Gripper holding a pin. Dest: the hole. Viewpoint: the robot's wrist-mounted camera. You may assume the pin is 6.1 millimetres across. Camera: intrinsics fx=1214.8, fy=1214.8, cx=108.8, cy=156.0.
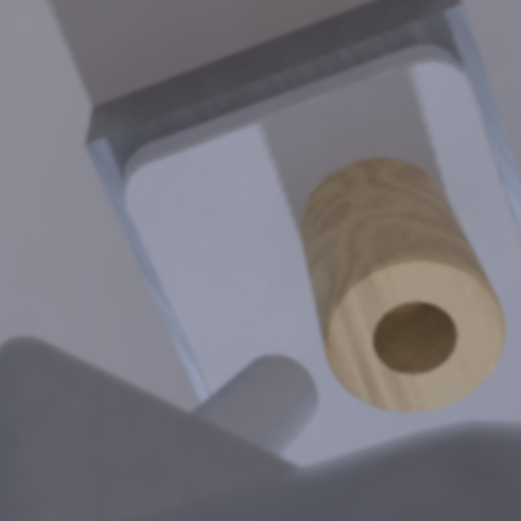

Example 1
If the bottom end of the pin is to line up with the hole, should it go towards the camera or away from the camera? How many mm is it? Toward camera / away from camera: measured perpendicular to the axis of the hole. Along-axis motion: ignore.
away, 11.2 mm
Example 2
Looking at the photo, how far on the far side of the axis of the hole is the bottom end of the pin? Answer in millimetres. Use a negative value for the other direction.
-11.2
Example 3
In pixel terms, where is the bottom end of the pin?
[277, 395]
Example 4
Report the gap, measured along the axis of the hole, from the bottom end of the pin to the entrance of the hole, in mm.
21.8 mm
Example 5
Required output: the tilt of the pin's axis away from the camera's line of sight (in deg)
22 degrees
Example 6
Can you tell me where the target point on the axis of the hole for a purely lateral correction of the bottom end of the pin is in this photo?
[466, 484]
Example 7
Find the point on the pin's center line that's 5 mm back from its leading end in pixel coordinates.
[258, 413]
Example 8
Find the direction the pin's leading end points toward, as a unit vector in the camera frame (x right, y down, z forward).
[0.39, -0.08, 0.92]
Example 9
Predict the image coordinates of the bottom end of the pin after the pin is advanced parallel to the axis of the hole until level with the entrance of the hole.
[259, 262]
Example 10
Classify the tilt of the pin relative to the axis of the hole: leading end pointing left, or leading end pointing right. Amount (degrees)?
right, 15 degrees
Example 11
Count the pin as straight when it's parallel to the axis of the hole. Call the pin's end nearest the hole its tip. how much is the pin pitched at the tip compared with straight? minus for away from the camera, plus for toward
-21°
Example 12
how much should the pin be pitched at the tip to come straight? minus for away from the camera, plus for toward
+21°
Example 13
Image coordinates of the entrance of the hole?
[414, 338]
